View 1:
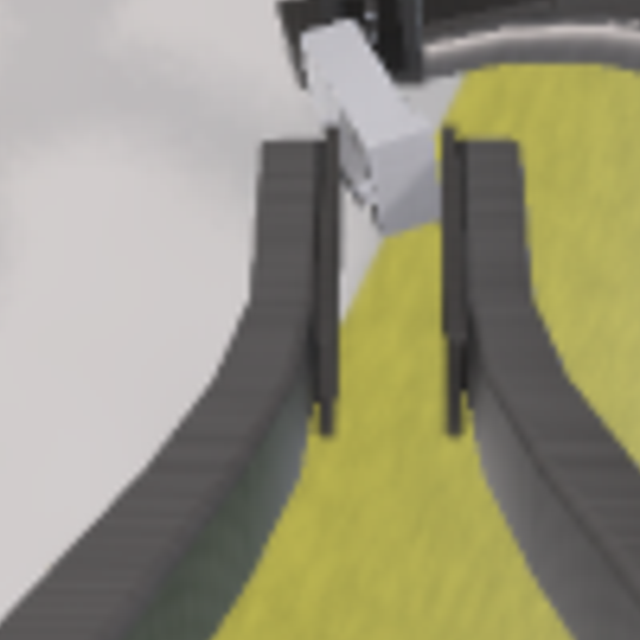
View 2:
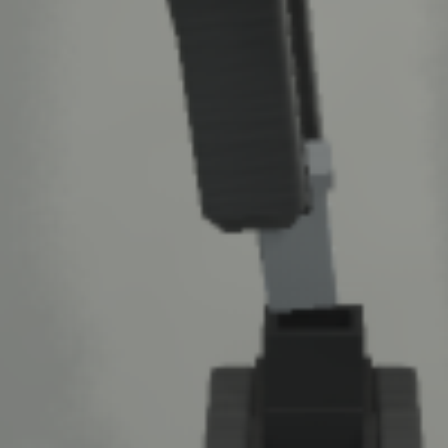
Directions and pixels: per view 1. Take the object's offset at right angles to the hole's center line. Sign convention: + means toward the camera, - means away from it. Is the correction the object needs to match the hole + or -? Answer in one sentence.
The correction is +.
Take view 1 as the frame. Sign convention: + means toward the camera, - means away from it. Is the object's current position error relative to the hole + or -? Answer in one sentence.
The error is -.
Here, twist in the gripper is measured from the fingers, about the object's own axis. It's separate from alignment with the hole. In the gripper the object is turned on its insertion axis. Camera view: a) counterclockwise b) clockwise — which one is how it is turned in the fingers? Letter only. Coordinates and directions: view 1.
a
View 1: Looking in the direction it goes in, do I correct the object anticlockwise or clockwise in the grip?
clockwise
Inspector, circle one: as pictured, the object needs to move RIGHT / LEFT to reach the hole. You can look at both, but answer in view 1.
Right
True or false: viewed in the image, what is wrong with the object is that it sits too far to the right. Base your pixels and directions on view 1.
False
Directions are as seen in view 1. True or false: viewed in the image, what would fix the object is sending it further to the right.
True
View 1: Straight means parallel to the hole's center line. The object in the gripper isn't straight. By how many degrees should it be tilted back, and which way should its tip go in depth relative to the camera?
2.3°, tip away from the camera
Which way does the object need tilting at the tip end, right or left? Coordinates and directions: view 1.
Right
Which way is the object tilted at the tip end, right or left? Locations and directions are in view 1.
Left
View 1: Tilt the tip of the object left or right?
Right
